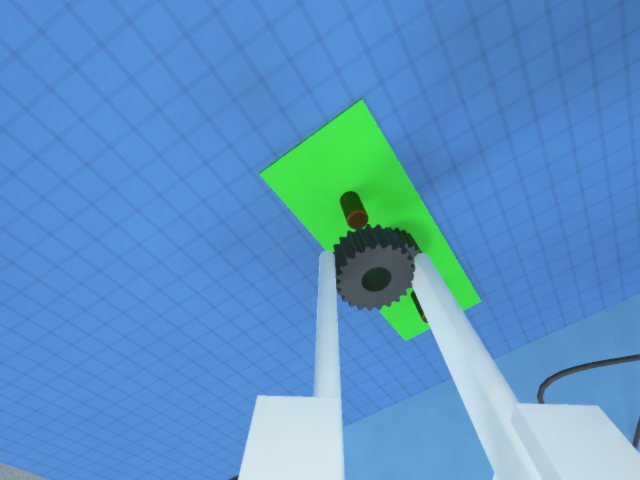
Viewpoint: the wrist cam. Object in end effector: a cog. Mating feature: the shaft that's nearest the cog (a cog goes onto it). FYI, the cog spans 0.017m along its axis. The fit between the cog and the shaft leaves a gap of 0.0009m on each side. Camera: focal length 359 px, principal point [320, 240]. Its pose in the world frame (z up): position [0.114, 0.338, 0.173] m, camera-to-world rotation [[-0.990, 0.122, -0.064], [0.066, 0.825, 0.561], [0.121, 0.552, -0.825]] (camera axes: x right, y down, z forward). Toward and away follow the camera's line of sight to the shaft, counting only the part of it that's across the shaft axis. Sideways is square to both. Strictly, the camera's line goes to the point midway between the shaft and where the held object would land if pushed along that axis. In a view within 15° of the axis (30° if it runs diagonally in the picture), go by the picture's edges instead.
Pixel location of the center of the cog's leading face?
[366, 257]
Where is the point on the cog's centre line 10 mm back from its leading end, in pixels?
[372, 269]
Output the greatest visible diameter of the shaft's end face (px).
19
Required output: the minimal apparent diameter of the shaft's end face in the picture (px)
16
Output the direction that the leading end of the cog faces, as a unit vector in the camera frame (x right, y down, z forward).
[-0.12, -0.51, 0.85]
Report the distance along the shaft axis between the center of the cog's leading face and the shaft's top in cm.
2.03 cm
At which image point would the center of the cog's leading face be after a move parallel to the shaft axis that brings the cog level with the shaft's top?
[357, 233]
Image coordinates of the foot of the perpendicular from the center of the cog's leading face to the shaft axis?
[367, 244]
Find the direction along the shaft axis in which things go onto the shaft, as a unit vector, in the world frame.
[0.00, 0.00, -1.00]
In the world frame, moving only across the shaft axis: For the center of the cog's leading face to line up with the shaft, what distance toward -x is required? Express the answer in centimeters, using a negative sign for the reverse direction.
0.03
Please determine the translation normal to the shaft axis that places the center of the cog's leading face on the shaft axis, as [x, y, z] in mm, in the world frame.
[-0.3, -7.1, 0.0]
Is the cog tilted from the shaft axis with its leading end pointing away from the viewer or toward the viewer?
Away
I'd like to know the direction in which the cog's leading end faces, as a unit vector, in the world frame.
[0.01, 0.05, -1.00]
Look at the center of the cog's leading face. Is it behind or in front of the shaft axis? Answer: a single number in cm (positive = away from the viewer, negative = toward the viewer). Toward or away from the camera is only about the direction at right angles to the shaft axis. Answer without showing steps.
0.67
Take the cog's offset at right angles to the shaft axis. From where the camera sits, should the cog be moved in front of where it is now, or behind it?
in front
